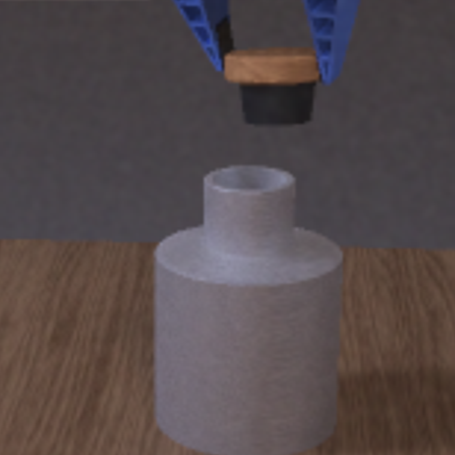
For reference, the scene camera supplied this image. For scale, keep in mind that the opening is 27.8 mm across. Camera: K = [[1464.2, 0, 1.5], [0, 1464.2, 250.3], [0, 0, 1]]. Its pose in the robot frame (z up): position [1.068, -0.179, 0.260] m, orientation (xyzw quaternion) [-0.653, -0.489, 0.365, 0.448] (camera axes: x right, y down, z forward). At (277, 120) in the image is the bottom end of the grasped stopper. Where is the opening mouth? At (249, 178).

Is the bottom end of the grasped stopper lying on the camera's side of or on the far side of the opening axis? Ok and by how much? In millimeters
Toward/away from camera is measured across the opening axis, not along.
Hard to tell from this view: somewhere between 9.0 mm to the camera's side and 7.0 mm to the far side. I'd look again from closer, or from another side.

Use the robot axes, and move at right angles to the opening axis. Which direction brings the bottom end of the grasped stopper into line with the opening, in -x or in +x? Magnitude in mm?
Unclear from this view: somewhere between 15.0 mm -x and 5.0 mm -x. A closer look or another angle would help.

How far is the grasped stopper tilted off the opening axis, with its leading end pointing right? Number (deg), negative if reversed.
+2

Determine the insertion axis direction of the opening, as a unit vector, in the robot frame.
[0.00, 0.00, -1.00]

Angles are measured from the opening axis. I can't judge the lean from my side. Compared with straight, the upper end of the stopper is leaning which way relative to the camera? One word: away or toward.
away

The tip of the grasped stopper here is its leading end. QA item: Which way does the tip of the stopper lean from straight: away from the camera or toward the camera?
The tip leans 6° toward the camera.

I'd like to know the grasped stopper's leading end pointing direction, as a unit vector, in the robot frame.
[0.11, -0.02, -0.99]

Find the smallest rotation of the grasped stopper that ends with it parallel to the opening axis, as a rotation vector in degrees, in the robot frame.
[1, 6, 0]

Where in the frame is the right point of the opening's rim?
(286, 179)

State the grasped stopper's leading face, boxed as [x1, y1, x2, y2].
[244, 115, 311, 125]

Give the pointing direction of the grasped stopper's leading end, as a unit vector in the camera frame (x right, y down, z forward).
[0.05, 0.97, 0.23]

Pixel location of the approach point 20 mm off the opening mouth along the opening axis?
(250, 127)

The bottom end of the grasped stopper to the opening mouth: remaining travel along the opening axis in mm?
23.4 mm

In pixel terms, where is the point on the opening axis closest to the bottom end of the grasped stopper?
(250, 118)

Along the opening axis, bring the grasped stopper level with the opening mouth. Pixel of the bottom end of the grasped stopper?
(276, 181)

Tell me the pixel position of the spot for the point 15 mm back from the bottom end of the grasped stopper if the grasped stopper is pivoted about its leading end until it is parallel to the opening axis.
(278, 80)
